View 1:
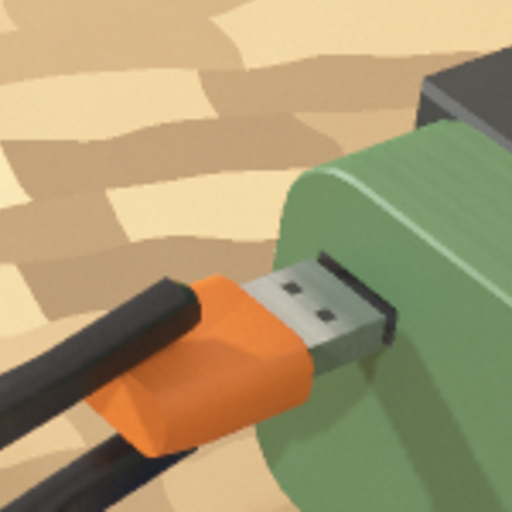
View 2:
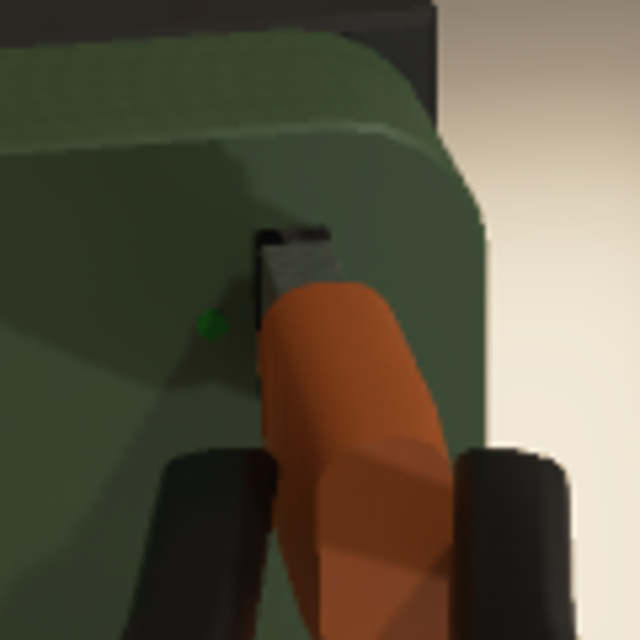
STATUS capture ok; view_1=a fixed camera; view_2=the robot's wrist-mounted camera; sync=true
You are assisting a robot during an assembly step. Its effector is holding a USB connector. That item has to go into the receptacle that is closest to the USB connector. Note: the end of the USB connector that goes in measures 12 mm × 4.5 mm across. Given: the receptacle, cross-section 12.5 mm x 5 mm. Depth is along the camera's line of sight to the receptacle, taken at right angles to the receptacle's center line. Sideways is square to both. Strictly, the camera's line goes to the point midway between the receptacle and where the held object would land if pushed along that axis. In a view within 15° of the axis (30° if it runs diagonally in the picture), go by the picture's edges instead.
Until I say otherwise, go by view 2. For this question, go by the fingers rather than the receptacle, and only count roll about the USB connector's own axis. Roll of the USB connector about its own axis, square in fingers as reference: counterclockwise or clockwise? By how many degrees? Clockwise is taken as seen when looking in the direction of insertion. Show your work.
Across its tip, its midline runs from (262, 330) to (331, 324)
Square in the fingers, that would run from (262, 330) to (331, 324)
So it's rolled about 0°
=> 0 deg

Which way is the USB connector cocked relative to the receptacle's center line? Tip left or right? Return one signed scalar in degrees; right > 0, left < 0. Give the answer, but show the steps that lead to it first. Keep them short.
Tip at (297, 327)
30 mm back along its center line: (382, 554)
If it were straight, that would be at (382, 552)
The difference has a component of 0.5 px left
At about 18.25 px/mm, that's 0.5 / 18.25 = 0.0 mm
Its rear end leans asin(0.0 / 30) = 0° that way
=> 0
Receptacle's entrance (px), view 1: (355, 298)
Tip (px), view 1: (346, 303)
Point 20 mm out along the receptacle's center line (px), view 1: (211, 356)
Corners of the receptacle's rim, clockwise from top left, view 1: (319, 248), (398, 310), (391, 349), (313, 286)
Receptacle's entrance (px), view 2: (293, 316)
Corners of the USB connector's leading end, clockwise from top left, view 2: (259, 245), (329, 239), (334, 407), (266, 414)
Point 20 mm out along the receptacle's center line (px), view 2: (346, 456)
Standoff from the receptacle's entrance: 1.4 mm
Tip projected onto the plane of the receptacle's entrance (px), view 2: (293, 318)
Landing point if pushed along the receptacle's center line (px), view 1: (356, 299)

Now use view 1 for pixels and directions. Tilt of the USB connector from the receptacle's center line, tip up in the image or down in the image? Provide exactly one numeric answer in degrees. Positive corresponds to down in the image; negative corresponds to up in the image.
0
